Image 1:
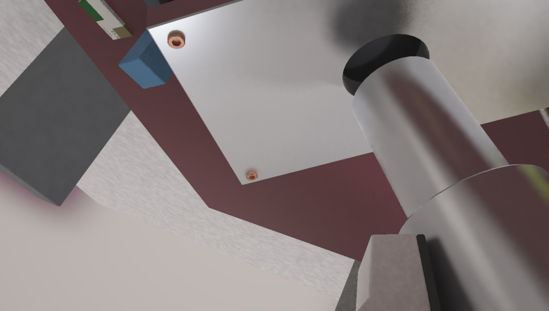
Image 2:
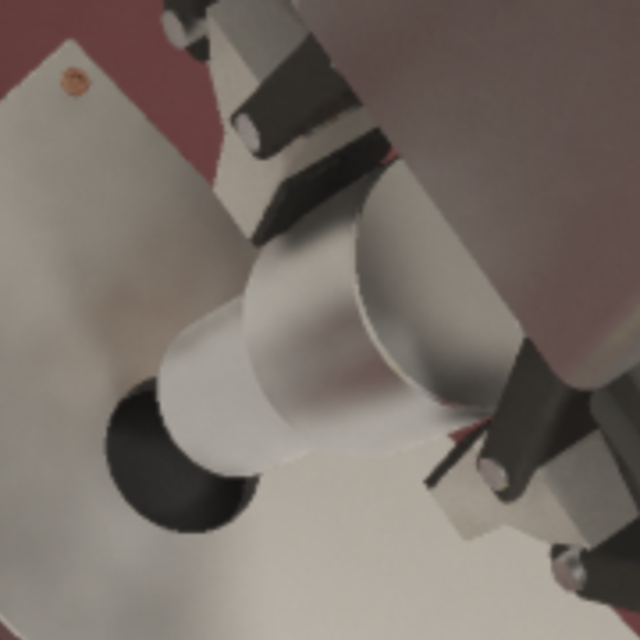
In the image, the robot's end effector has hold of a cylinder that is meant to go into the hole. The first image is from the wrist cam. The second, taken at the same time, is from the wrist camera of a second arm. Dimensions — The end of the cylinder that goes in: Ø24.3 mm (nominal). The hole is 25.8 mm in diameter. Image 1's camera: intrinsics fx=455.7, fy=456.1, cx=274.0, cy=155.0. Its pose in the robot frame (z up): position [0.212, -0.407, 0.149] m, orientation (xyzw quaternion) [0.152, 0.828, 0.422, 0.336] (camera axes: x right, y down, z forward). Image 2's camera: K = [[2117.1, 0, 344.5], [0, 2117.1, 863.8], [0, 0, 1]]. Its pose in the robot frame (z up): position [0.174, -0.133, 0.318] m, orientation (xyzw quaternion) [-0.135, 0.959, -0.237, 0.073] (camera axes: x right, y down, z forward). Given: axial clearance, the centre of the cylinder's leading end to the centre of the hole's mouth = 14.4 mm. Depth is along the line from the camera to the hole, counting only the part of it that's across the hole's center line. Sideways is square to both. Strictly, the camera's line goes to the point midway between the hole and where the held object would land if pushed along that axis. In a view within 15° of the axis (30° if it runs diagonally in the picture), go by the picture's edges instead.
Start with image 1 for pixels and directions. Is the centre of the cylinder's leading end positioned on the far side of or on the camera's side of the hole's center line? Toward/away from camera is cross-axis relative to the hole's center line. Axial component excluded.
camera's side
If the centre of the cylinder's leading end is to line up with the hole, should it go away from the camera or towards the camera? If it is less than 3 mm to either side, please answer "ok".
away
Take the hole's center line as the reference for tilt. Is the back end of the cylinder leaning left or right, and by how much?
Right, 8°
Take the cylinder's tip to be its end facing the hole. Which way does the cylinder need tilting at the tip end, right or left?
Right
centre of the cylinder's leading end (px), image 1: (395,93)
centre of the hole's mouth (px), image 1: (385,69)
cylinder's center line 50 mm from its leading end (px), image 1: (500,261)
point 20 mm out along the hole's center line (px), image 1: (406,120)
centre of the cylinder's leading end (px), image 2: (231,397)
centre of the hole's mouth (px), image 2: (184,453)
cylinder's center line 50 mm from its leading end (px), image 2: (395,314)
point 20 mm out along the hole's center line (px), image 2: (226,414)
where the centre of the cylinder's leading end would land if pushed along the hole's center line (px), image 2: (201,425)
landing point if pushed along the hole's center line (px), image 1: (380,57)
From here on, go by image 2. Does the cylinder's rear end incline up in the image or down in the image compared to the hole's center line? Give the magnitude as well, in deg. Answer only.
down, 5 deg
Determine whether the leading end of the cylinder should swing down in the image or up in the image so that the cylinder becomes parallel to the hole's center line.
down
